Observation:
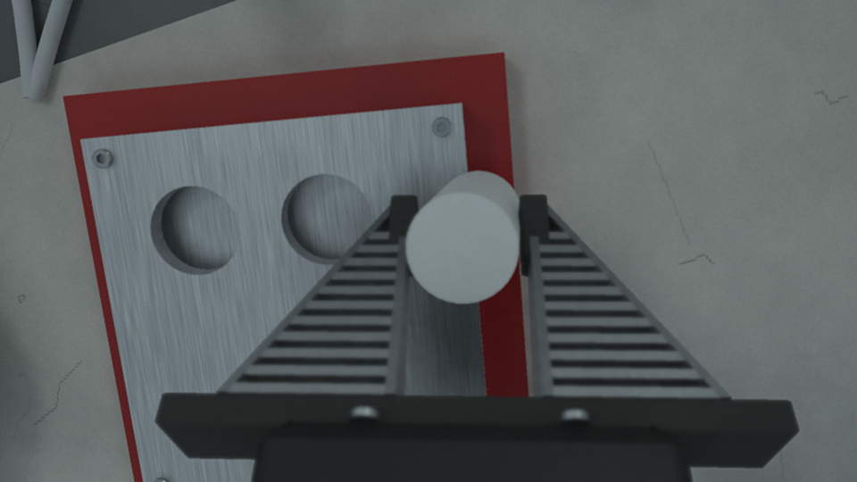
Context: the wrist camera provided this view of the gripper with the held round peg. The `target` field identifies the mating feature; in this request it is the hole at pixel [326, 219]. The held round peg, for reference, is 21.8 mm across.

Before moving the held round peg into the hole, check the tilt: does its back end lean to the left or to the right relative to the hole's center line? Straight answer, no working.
left
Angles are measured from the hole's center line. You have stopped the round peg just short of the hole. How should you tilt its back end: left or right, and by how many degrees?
Right, 5°
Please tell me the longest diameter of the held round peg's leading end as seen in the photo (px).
84 px
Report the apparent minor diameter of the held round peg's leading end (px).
83 px
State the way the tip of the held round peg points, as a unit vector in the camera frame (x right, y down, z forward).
[0.14, -0.18, 0.97]
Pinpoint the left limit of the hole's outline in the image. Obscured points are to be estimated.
(281, 219)
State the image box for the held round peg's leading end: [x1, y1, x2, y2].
[436, 171, 521, 254]
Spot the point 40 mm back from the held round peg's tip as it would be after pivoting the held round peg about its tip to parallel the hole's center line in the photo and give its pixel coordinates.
(481, 243)
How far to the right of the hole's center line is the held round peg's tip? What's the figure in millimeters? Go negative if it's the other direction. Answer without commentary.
39.8
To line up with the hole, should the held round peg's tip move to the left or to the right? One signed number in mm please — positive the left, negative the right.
39.8
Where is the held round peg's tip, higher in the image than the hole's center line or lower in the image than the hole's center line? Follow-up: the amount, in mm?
higher, 2.3 mm
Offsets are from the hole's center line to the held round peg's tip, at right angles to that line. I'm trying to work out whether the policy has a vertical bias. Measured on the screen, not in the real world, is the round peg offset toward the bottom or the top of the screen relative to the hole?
Top
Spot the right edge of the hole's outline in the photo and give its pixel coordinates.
(372, 220)
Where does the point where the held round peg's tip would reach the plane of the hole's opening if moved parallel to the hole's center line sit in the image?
(478, 212)
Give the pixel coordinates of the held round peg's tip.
(478, 213)
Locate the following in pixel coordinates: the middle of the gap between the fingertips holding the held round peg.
(468, 205)
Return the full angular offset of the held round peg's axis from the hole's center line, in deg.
5 degrees
